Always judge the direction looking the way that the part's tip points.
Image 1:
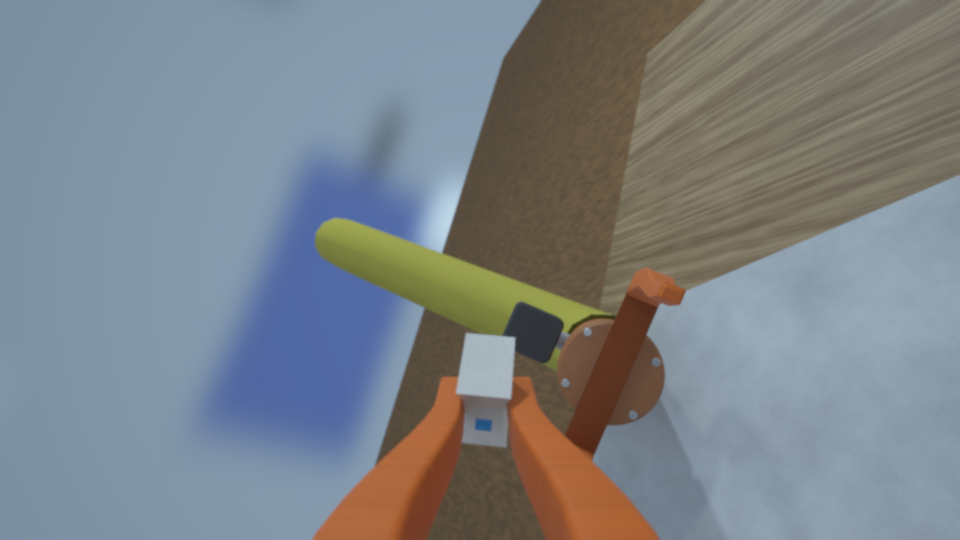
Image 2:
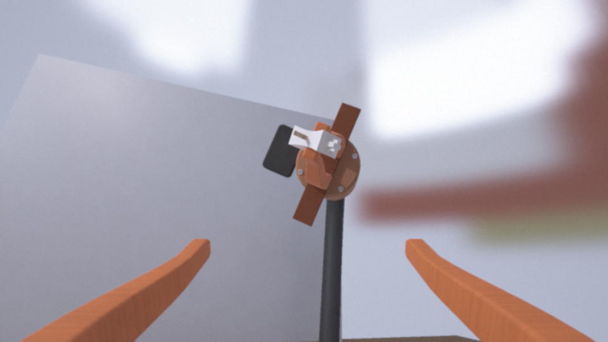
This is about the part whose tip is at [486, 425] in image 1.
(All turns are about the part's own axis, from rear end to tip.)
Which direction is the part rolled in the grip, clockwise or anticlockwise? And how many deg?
6° clockwise
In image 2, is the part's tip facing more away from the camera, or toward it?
toward
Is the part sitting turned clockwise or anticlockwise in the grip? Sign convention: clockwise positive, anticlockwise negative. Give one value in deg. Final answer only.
6
